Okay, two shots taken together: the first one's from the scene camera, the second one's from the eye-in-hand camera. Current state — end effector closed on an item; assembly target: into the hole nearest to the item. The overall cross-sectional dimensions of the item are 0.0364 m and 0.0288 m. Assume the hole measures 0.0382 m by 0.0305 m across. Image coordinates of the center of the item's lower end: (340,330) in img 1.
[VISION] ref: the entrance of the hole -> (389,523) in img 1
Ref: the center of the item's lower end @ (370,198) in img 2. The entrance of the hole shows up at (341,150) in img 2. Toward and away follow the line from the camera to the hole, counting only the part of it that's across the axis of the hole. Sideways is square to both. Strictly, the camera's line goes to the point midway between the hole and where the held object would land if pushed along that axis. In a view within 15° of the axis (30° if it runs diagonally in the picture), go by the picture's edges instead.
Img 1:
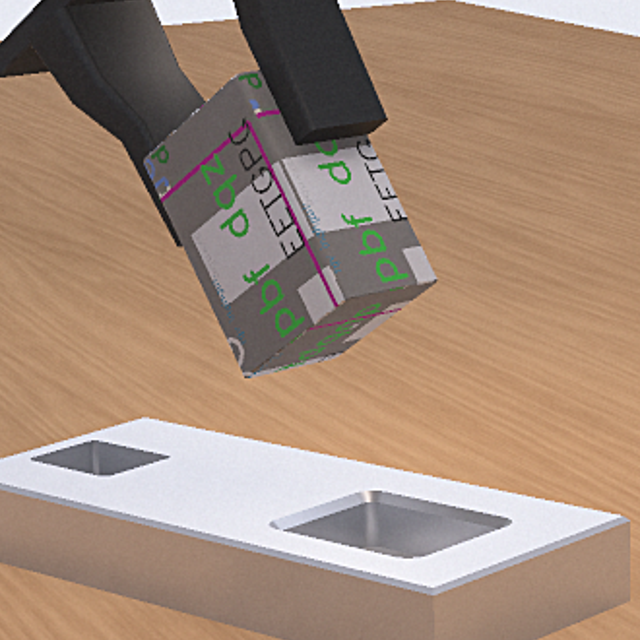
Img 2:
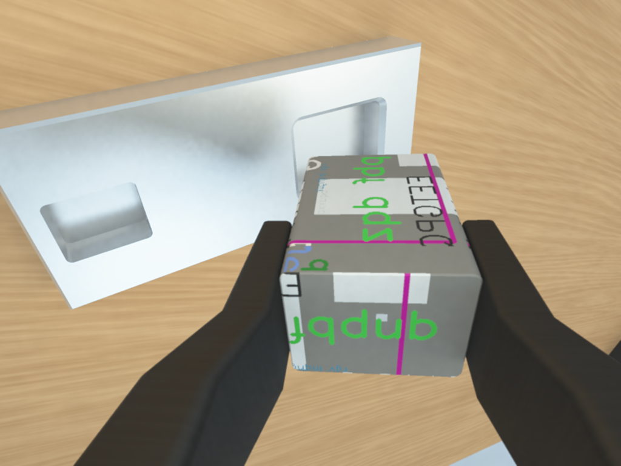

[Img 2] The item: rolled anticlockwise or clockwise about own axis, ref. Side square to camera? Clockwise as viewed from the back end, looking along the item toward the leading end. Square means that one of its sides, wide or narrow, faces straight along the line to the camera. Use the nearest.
Clockwise

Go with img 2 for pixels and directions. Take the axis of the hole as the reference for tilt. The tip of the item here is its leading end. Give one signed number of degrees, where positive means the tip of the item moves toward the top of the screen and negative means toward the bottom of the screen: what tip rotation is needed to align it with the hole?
-21.3

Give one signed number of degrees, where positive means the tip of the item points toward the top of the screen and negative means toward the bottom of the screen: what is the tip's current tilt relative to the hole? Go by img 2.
21.3

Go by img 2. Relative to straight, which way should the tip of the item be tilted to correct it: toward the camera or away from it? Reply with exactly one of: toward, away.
toward

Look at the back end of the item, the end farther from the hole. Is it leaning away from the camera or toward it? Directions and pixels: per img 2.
Toward it

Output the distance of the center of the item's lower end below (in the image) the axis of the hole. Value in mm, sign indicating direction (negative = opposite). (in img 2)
+8.0

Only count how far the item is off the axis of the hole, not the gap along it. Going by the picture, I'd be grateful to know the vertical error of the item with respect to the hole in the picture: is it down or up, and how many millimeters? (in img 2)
Down, 8.0 mm

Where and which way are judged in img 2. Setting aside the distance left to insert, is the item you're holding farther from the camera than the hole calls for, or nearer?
Nearer

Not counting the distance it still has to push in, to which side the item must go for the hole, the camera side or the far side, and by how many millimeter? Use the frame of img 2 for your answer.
To the far side, 12.4 mm.
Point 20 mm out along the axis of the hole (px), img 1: (387,429)
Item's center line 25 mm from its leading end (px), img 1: (290,225)
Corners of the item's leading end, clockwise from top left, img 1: (241,380), (346,299), (441,279), (335,358)
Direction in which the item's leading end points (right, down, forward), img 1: [0.41, 0.90, -0.16]
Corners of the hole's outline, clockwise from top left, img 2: (295,123), (383,100), (379,171), (301,198)
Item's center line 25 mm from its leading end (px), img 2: (372,247)
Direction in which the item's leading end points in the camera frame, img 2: [0.10, -0.57, 0.82]
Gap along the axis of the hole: 38.6 mm
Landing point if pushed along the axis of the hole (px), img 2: (308,153)
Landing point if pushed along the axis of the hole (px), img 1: (346,508)
